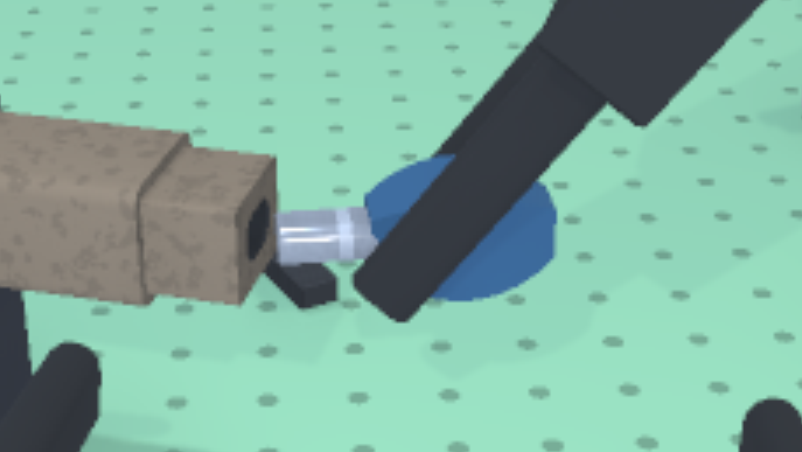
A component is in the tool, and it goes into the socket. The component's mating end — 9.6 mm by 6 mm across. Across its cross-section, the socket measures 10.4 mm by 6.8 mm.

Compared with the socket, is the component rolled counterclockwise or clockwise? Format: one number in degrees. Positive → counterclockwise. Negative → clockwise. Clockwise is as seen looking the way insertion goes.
-1.1

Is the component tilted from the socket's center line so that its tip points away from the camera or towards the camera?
Towards

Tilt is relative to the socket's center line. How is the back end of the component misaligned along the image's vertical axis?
Tilted up

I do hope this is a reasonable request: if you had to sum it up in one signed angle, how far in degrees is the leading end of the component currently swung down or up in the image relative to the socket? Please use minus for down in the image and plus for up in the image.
-10.8°

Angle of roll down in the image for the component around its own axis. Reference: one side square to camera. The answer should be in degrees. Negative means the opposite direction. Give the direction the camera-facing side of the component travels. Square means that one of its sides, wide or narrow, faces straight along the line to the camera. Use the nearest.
+27.5
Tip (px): (277, 238)
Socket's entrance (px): (258, 229)
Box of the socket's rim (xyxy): [247, 201, 268, 258]
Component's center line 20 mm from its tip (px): (414, 229)
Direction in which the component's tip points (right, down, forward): [-0.99, 0.06, -0.08]
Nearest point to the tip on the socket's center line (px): (284, 233)
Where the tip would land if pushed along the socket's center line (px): (250, 234)
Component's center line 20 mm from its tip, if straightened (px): (411, 255)
